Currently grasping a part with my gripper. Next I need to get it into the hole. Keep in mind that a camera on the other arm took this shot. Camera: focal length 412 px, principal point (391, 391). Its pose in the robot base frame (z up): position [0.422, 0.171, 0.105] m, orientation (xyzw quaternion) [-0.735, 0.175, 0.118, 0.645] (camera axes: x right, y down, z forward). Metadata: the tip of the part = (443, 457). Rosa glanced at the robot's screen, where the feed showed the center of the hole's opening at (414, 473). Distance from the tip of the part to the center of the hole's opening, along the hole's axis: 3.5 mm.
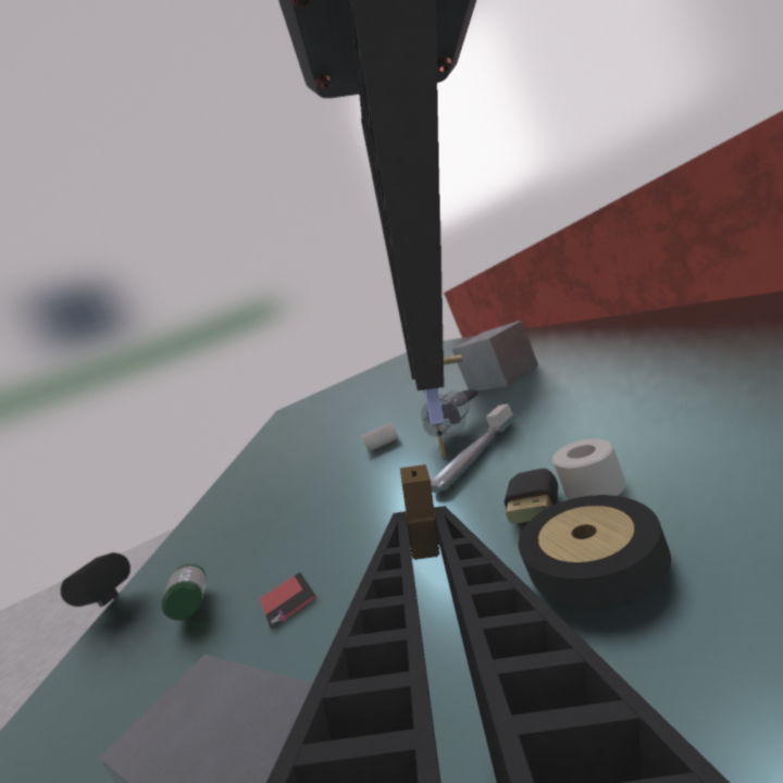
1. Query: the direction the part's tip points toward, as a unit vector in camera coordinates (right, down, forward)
[0.17, 0.97, -0.19]
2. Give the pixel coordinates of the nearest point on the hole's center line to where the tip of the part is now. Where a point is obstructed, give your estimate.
(412, 461)
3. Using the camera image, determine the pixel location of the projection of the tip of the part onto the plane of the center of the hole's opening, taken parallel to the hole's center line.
(445, 469)
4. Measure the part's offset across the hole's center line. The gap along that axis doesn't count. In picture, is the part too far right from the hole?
Yes
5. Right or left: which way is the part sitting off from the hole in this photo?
right
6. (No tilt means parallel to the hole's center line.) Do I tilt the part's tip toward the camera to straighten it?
No.
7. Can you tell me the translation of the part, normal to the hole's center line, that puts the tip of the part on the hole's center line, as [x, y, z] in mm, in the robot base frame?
[-8.5, 1.0, 2.4]
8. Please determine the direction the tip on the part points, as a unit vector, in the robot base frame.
[-0.25, -0.31, -0.92]
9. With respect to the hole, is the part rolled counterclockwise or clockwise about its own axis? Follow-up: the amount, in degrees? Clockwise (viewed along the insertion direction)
Hard to tell from this view: somewhere between 11° clockwise and 22° counterclockwise. I'd look again from closer, or from another side.
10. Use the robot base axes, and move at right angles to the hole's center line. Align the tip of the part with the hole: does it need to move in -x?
yes
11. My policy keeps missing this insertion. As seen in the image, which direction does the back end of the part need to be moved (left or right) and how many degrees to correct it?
Right, 3 degrees
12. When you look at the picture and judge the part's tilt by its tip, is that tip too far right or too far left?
The tip is too far right.
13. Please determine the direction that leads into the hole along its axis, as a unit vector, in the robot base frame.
[-0.27, 0.06, -0.96]
